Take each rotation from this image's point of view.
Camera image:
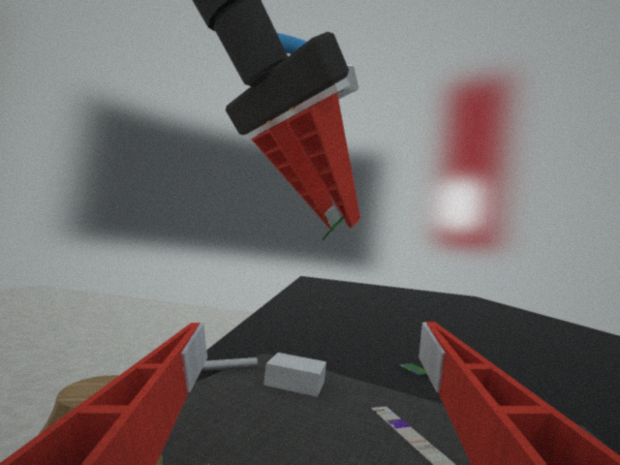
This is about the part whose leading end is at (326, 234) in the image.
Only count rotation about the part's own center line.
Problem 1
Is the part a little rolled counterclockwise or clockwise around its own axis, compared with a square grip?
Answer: Counterclockwise

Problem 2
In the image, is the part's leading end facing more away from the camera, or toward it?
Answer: Toward
